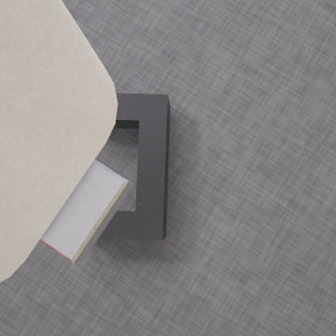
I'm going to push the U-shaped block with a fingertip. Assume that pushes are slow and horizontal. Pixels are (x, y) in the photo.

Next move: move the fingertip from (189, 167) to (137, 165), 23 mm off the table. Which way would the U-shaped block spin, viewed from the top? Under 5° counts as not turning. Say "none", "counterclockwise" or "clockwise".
none
